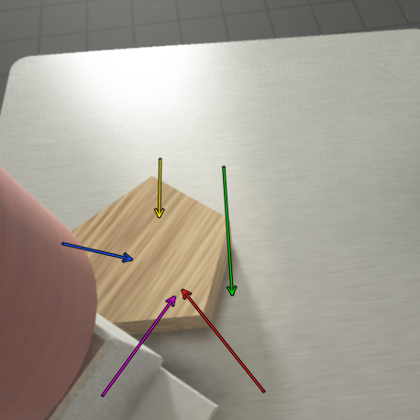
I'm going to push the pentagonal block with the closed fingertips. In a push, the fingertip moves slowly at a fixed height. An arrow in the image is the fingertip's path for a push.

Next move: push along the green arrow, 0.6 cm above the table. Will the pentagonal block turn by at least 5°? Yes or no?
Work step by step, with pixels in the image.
The push goes from (223, 167) to (232, 294).
In the image, it goes mostly down.
The center of mass is at (158, 260). Projected to the push's height, it's at (162, 266).
The push's line passes right of the center of mass.
Pushing down, right of the center of mass, turns it clockwise.
Answer: Yes
